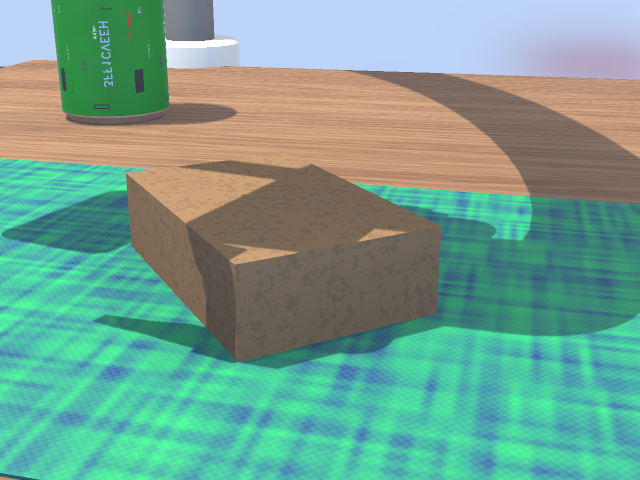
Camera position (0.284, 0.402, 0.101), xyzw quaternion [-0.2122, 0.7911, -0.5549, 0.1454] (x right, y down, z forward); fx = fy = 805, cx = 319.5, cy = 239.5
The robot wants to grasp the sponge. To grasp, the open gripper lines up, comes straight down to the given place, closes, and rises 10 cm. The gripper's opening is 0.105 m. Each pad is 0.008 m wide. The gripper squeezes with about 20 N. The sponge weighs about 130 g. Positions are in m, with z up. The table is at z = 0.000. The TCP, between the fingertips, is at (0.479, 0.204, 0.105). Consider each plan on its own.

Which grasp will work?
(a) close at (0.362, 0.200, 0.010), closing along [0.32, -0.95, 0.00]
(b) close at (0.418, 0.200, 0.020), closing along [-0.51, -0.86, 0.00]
(b)

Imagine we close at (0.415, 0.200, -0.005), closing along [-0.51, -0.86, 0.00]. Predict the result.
A finger hits the table on the way in.

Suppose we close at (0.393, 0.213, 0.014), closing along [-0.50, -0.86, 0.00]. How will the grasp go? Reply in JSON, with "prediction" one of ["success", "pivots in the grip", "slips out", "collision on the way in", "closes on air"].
{"prediction": "success"}

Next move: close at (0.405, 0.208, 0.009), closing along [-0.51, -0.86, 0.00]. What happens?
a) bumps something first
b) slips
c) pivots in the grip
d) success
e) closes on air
d

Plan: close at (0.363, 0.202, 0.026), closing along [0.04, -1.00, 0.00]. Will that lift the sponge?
No.

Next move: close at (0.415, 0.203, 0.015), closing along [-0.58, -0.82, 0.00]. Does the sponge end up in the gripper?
Yes

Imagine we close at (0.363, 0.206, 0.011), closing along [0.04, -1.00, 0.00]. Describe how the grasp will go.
It slips out as the fingers close.

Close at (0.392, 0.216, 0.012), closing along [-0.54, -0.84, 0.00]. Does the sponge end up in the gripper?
Yes.
